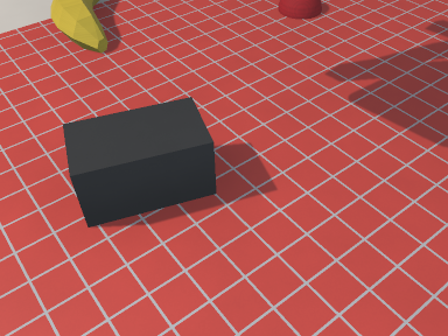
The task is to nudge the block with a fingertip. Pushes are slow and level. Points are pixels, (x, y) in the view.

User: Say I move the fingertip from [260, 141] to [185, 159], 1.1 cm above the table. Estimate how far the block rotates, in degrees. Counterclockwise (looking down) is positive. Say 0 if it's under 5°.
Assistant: 0
